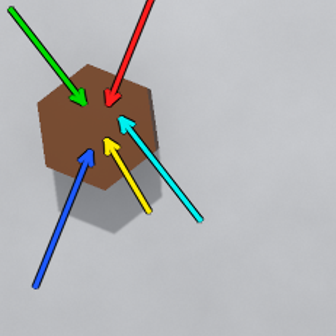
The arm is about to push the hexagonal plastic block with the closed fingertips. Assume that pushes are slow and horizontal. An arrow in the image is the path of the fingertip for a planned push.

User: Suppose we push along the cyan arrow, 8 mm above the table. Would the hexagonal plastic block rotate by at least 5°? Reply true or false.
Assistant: true

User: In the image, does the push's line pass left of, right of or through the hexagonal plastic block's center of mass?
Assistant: Right of it

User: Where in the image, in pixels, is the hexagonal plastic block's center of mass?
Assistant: (100, 126)

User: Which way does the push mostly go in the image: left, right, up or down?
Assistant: up

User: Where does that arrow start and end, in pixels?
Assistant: From (200, 219) to (121, 118)
